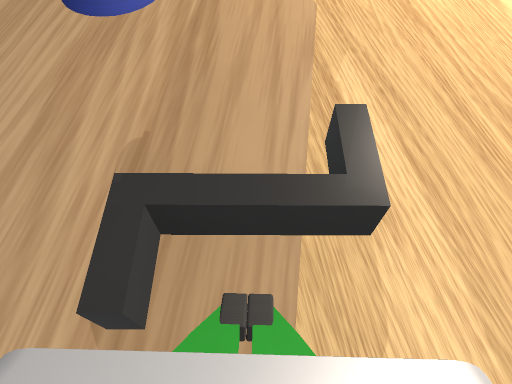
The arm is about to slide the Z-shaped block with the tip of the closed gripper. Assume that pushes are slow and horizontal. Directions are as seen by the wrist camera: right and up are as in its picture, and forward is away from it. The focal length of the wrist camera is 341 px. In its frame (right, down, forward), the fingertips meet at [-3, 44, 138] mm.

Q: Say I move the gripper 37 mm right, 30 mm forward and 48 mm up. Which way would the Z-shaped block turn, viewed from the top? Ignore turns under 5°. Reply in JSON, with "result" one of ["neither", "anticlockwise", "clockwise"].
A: {"result": "anticlockwise"}

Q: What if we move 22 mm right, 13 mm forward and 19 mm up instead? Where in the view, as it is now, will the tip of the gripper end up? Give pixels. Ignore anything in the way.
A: [298, 249]

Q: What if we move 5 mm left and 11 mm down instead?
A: [235, 327]

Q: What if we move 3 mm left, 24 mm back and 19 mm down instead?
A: [237, 380]

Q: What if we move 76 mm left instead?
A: [61, 300]

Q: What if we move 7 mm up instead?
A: [247, 284]

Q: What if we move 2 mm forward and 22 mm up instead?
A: [248, 245]
